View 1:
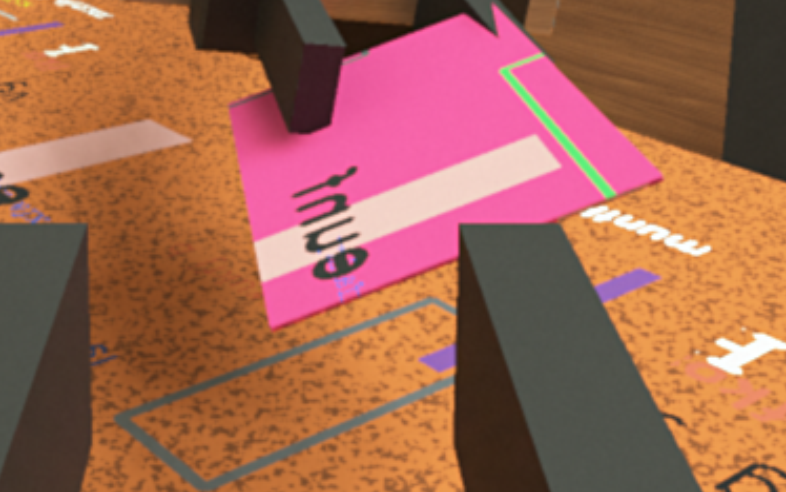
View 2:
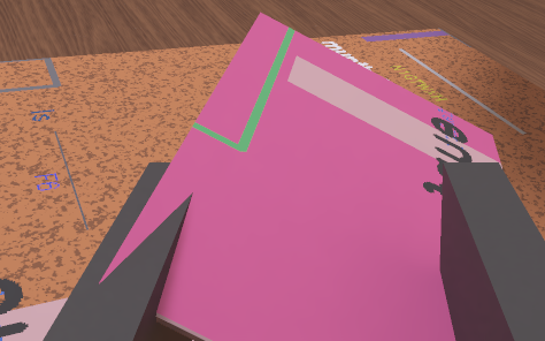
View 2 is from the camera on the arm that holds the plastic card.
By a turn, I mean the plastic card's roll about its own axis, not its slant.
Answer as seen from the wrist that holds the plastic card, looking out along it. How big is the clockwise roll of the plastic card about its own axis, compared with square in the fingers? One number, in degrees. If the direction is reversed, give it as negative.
28
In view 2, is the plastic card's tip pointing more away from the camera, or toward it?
away
